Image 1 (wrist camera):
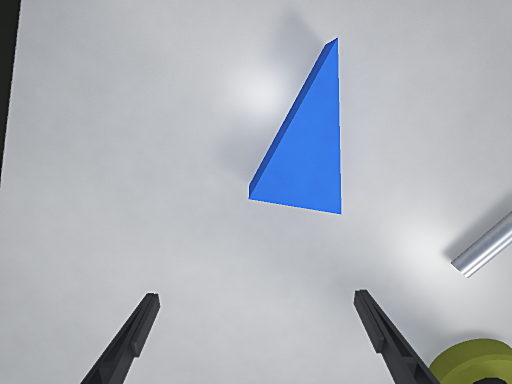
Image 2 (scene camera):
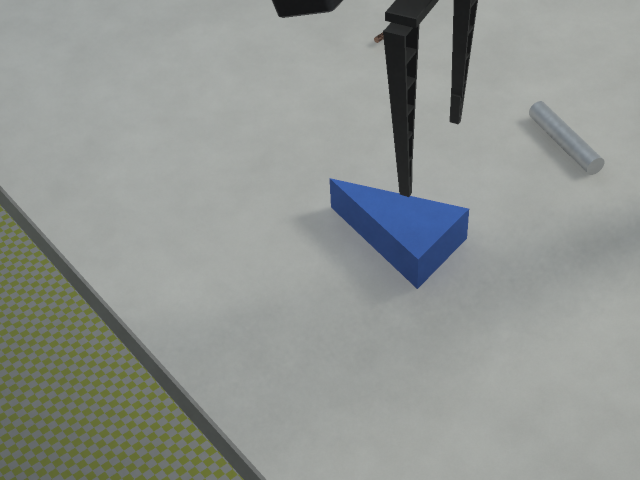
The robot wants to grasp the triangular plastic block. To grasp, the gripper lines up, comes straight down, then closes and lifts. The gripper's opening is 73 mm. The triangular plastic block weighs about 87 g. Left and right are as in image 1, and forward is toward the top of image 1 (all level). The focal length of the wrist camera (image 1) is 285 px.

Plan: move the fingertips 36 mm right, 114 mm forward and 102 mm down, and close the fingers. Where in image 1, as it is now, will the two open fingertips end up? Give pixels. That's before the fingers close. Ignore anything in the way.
(253, 14) and (380, 13)

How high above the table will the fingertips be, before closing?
16 mm

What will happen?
The fingers miss it, and close on air.

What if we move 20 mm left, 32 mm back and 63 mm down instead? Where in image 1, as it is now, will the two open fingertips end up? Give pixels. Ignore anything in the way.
(164, 270) and (281, 268)

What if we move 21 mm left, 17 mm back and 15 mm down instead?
(127, 307) and (290, 304)

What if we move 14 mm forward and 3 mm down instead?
(157, 262) and (355, 259)

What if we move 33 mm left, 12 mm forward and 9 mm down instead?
(79, 259) and (266, 256)
